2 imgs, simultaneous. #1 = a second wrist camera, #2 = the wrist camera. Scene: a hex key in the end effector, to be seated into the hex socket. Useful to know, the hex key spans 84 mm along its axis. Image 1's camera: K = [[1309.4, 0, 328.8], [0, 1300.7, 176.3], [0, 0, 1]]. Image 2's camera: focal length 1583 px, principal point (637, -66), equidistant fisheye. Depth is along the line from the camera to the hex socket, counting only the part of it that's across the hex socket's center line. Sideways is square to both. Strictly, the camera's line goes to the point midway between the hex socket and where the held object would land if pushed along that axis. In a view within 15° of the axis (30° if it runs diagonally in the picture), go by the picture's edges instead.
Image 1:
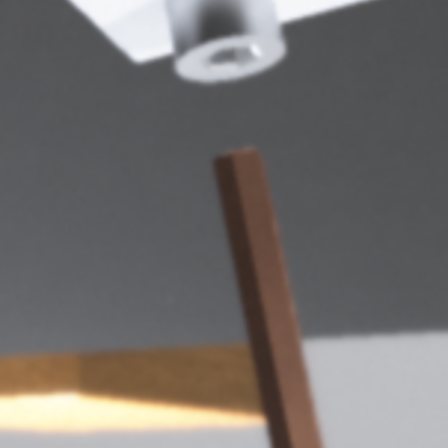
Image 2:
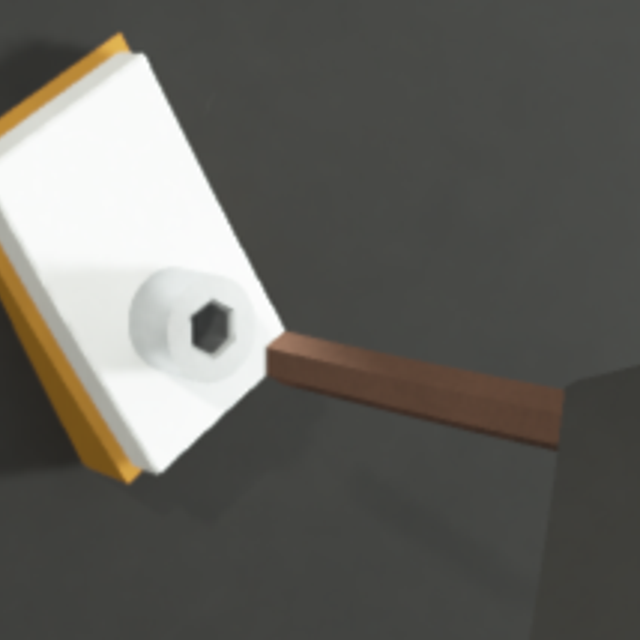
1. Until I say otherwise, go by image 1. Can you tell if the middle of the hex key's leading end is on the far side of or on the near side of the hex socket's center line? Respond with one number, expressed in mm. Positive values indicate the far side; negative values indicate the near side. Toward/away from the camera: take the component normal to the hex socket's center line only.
0.1
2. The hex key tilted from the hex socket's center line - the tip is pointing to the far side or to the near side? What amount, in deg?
0 deg
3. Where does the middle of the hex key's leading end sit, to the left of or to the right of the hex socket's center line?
left
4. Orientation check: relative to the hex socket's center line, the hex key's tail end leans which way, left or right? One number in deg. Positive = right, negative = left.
0
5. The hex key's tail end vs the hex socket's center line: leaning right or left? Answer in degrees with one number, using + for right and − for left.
0
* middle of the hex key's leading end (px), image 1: (236, 156)
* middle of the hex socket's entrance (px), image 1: (231, 58)
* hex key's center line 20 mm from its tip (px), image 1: (268, 308)
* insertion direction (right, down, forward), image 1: [-0.21, -0.94, 0.27]
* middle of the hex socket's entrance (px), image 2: (212, 329)
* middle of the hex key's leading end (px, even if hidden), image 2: (281, 357)
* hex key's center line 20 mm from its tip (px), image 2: (392, 383)
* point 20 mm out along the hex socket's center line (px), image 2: (312, 353)
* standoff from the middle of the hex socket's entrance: 13.1 mm
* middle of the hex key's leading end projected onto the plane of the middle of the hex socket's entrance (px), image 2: (217, 341)
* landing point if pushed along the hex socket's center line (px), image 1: (217, 61)
